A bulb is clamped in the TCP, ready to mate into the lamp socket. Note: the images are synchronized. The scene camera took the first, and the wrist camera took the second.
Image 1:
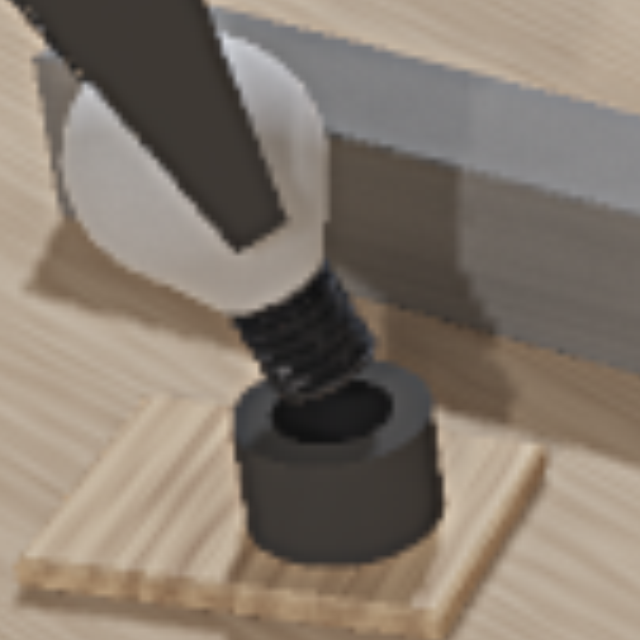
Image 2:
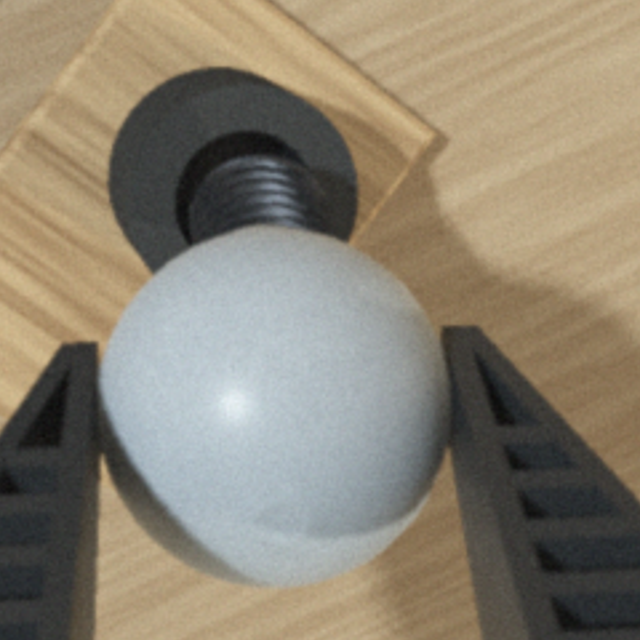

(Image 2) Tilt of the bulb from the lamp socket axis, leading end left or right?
Right

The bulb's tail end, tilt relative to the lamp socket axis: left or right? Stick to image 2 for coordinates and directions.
Left

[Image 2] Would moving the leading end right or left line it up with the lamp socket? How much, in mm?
Left, 0.1 mm

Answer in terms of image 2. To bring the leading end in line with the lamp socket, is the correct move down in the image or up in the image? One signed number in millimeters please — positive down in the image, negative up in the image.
0.1

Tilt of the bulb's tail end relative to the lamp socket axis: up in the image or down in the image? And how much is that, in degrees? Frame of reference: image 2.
Down, 19.6°

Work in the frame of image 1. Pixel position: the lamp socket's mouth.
x=332, y=410

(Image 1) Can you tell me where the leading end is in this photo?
x=327, y=369

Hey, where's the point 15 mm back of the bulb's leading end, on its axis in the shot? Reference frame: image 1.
x=265, y=271

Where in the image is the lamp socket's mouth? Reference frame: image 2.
x=245, y=201

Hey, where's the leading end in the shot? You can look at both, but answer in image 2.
x=258, y=211

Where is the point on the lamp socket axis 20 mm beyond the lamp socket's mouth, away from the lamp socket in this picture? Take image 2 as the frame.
x=291, y=242

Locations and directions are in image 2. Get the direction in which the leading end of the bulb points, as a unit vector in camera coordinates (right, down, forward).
[-0.06, -0.47, 0.88]

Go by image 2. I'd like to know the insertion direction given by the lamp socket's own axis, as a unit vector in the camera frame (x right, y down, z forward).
[-0.24, -0.14, 0.96]

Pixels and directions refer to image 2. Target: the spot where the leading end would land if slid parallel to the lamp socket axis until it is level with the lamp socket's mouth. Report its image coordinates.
x=245, y=199

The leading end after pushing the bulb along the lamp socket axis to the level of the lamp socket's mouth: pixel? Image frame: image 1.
x=333, y=410
